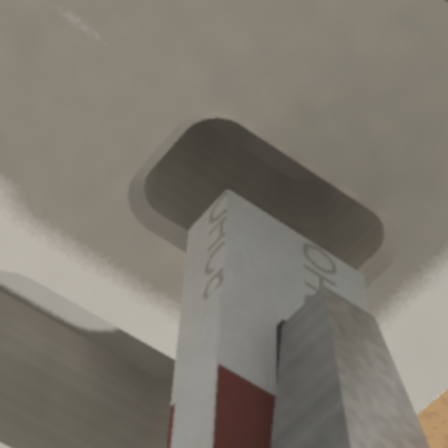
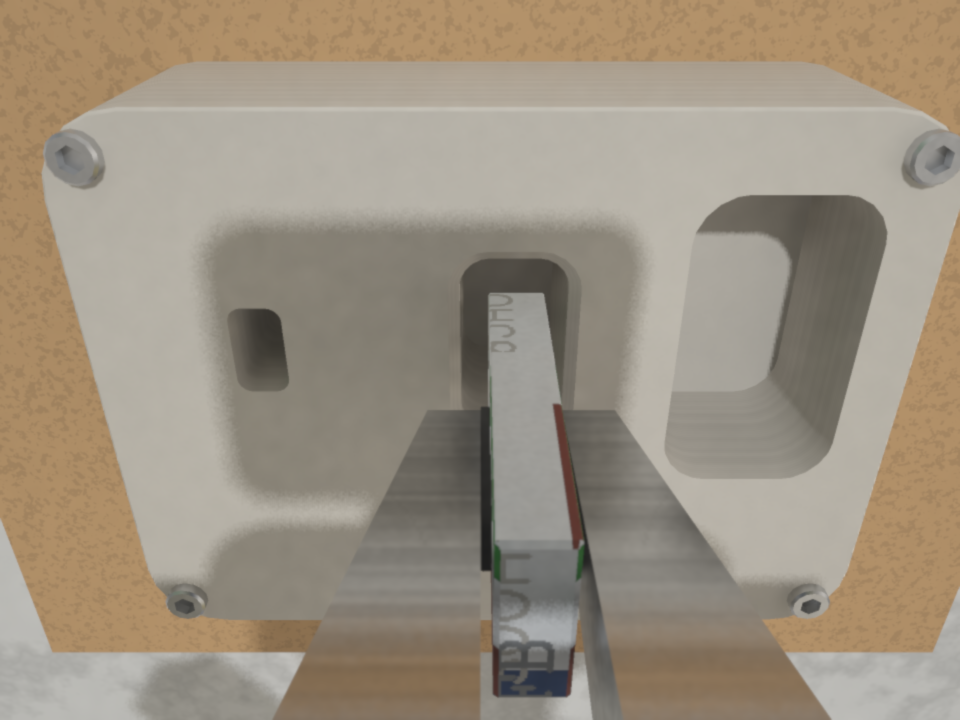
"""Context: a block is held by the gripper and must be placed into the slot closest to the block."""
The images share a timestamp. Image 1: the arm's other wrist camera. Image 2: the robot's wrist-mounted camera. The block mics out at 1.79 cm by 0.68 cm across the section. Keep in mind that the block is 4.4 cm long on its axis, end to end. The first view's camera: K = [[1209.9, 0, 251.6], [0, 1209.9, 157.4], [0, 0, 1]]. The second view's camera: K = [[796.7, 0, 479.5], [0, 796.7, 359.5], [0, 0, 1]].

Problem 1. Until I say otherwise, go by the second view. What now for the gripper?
It's lined up and straight, so push it straight in.
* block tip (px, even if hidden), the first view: [277, 251]
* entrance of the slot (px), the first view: [265, 220]
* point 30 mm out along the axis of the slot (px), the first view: [263, 434]
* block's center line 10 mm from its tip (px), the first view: [277, 315]
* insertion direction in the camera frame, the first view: [0.02, -0.55, 0.83]
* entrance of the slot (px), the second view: [513, 351]
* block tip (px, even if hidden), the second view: [514, 354]
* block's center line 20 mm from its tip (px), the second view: [521, 447]
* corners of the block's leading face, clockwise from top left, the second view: [491, 294], [540, 294], [535, 410], [490, 410]
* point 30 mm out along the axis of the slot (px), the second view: [523, 495]
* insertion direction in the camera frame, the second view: [0.00, -0.50, 0.87]
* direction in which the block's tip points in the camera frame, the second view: [0.00, -0.50, 0.87]
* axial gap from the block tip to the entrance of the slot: 3.8 mm
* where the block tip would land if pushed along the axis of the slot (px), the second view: [513, 340]
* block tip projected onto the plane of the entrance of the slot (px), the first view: [277, 228]
